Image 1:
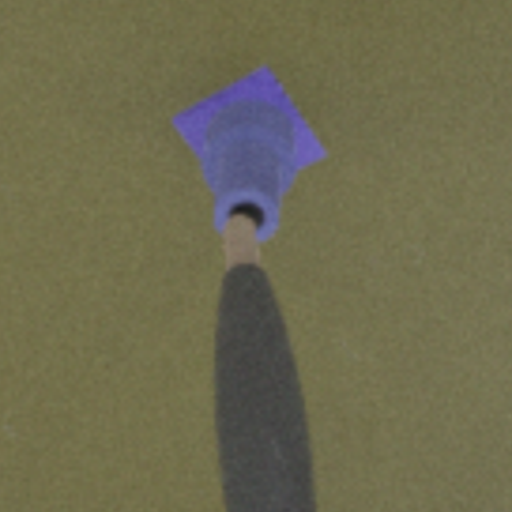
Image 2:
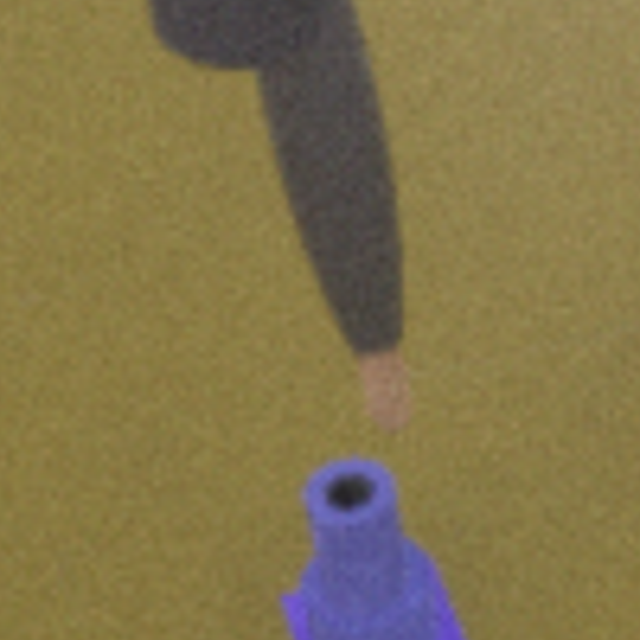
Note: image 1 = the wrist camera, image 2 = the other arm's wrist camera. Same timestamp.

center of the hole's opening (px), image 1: [246, 217]
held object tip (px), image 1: [238, 225]
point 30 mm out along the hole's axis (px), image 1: [238, 381]
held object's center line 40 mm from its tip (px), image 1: [267, 478]
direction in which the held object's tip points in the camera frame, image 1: [-0.09, -0.50, 0.86]
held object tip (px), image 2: [393, 418]
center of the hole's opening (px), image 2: [349, 491]
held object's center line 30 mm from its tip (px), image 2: [333, 157]
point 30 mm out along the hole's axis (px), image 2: [299, 225]
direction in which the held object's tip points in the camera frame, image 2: [0.13, 0.71, 0.69]
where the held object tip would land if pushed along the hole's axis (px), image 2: [406, 494]
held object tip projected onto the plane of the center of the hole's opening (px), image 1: [241, 181]

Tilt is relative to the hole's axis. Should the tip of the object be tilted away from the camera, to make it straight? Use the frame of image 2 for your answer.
No

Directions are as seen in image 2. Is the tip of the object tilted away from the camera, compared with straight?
Yes

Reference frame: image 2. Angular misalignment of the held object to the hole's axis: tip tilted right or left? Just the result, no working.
right

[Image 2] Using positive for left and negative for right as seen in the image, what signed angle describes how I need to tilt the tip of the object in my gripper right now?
3°

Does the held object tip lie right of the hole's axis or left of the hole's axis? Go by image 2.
right

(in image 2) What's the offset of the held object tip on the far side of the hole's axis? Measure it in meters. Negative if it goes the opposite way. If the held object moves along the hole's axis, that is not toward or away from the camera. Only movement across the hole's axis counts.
-0.002

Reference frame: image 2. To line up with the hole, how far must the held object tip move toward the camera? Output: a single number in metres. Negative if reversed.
-0.002

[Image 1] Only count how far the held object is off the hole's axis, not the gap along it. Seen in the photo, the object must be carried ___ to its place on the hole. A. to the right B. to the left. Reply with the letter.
A

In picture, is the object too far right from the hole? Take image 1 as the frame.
No
